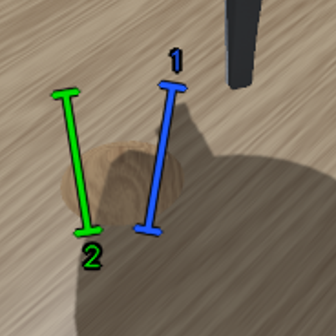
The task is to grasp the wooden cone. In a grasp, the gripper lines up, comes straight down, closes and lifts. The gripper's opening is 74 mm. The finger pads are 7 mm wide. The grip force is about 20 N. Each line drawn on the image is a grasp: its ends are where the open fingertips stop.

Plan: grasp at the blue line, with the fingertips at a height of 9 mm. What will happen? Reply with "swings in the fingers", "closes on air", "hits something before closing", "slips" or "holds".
closes on air
